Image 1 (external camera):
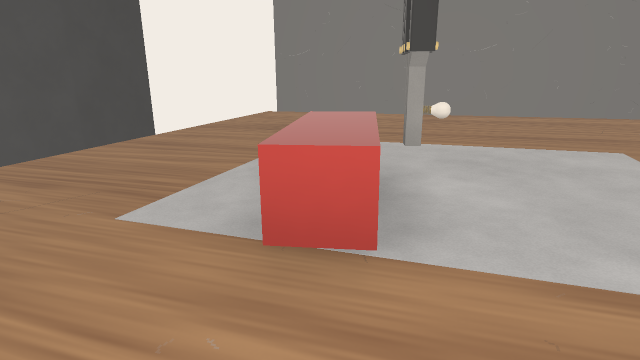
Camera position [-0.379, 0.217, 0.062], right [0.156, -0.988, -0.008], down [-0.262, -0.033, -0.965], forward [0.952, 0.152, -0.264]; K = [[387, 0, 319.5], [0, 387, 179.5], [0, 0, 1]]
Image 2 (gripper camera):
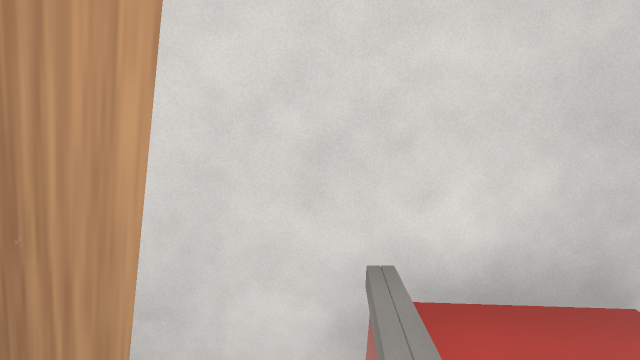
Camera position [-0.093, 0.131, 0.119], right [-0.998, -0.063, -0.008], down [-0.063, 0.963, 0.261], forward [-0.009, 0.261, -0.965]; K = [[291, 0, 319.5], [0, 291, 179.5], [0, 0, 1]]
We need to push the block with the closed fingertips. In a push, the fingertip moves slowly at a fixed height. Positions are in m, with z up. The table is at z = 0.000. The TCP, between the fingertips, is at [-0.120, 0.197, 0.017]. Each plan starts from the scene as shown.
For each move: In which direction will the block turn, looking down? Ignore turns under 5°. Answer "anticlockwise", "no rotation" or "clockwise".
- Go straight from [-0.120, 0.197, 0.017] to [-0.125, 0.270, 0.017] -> anticlockwise
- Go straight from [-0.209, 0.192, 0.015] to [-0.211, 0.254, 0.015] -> clockwise
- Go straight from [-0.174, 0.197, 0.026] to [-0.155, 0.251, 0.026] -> anticlockwise
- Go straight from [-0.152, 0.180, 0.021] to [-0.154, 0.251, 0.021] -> anticlockwise
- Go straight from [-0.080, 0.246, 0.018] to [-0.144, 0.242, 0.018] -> no rotation
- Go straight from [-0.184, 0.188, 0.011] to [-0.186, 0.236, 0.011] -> no rotation
